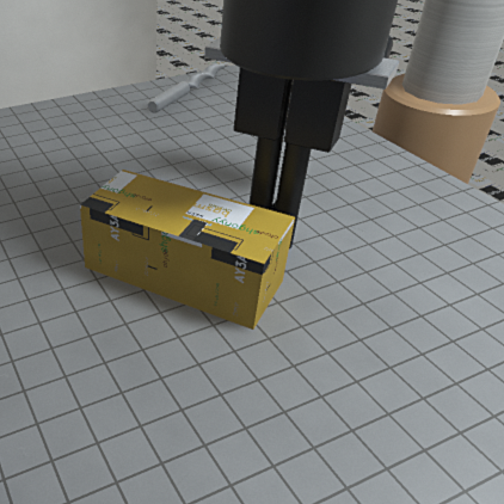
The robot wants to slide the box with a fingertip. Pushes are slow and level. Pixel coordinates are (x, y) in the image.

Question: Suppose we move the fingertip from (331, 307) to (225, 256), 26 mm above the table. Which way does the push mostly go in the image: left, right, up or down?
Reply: left

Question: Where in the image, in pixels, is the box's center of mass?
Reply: (183, 243)

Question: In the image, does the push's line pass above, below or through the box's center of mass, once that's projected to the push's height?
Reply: Through it

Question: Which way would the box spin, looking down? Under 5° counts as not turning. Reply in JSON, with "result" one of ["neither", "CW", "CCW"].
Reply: {"result": "neither"}
